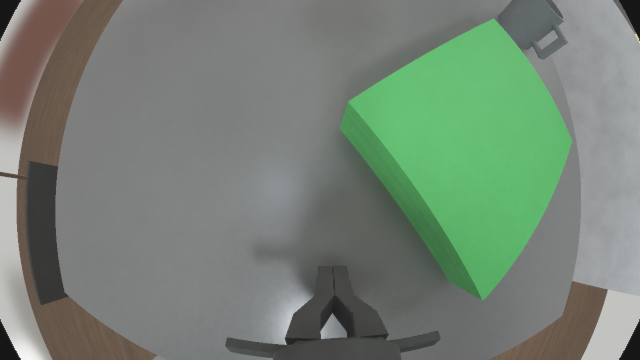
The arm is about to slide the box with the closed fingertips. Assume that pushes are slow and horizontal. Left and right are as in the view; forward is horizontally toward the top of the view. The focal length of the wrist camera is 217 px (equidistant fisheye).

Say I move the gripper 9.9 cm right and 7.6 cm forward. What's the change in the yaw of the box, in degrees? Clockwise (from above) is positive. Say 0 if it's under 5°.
0

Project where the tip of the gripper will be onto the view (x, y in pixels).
[458, 165]

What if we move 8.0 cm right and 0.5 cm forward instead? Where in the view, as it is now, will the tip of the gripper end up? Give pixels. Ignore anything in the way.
[438, 261]
